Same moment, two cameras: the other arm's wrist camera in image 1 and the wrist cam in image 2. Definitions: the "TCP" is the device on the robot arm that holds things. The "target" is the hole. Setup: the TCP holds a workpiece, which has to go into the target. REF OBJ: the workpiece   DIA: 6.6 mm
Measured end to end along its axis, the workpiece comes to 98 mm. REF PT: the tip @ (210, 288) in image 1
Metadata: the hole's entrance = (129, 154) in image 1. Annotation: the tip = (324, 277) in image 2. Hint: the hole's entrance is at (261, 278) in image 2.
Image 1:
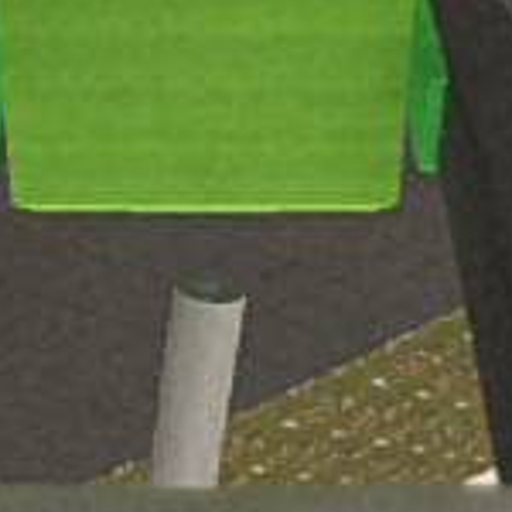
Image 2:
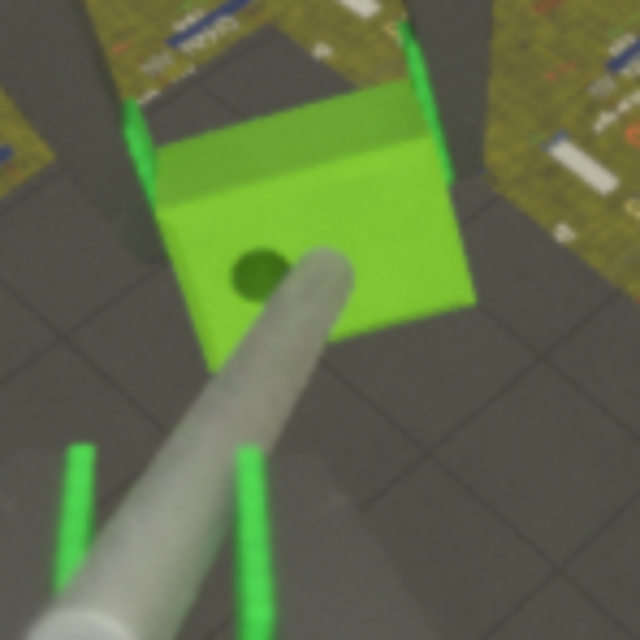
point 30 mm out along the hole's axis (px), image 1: (138, 399)
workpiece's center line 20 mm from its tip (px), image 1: (183, 471)
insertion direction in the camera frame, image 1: [0.00, -0.89, -0.45]
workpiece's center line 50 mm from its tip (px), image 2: (243, 409)
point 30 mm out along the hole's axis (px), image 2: (274, 406)
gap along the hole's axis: 0.0124 m
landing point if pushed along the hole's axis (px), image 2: (315, 232)
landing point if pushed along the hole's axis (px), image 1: (210, 177)
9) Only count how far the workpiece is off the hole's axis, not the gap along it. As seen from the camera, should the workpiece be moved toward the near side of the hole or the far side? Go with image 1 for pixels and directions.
far
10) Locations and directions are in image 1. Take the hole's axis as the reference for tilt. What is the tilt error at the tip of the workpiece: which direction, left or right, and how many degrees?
Right, 8°
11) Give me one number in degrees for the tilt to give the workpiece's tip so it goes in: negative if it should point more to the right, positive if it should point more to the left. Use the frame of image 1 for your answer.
+8°
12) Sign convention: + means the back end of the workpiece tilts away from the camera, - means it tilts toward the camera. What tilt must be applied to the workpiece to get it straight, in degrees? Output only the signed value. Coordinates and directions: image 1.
+15
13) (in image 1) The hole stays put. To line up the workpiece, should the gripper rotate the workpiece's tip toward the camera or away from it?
Rotate the tip 15° toward the camera.
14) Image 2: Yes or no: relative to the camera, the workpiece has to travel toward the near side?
No
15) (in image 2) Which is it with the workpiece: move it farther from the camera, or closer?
Move it farther from the camera, 4.8 mm.
